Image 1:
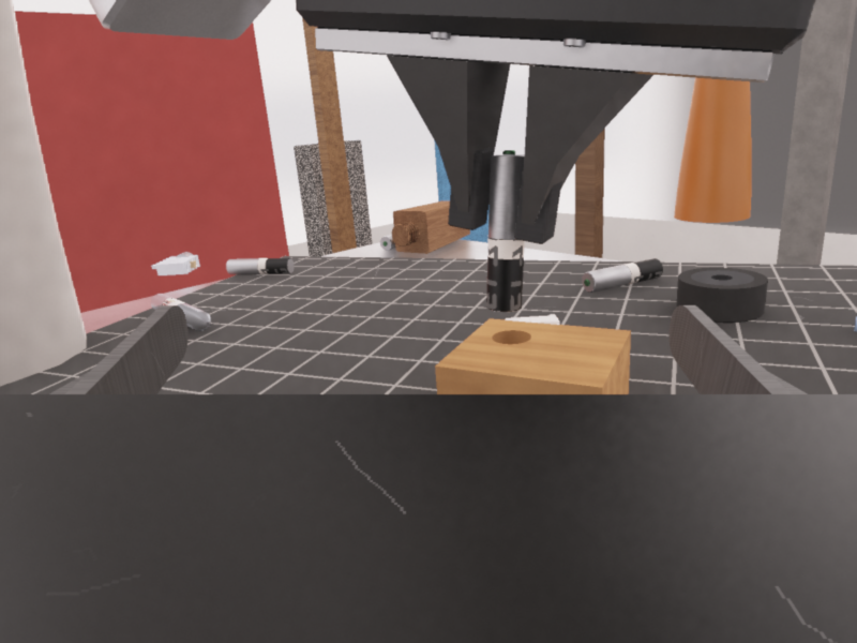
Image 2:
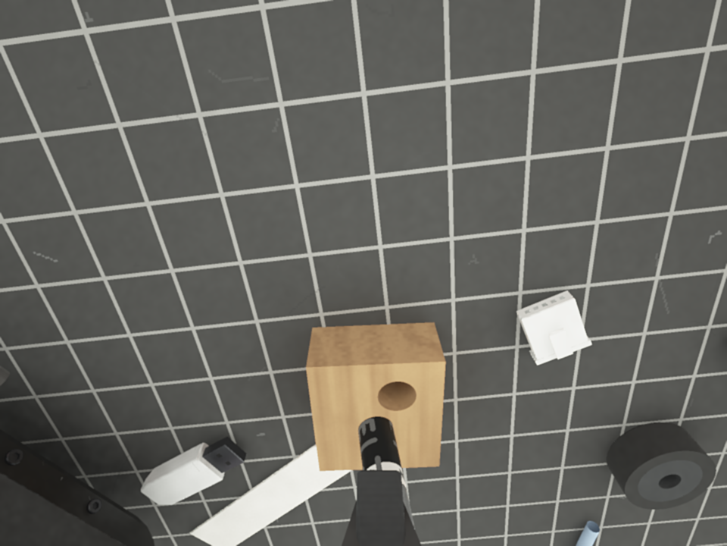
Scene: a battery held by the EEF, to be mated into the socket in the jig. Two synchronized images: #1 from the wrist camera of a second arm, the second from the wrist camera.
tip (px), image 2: (375, 427)

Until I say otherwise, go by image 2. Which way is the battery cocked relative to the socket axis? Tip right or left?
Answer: left

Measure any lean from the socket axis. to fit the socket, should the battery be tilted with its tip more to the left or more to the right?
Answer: right

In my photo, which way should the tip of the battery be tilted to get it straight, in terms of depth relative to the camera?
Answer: Away from the camera

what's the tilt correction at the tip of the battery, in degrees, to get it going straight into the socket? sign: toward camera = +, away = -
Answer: -2.5°
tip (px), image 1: (504, 308)

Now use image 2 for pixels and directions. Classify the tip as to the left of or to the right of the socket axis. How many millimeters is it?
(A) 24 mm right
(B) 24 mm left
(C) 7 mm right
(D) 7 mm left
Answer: D

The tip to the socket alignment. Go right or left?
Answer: right
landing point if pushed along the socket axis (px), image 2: (373, 398)
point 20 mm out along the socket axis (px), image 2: (403, 447)
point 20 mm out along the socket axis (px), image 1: (509, 275)
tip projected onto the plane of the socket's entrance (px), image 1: (505, 345)
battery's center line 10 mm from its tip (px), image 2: (380, 456)
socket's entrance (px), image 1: (511, 337)
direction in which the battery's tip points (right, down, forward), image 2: [-0.11, -0.48, 0.87]
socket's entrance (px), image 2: (397, 396)
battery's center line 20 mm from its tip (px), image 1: (506, 241)
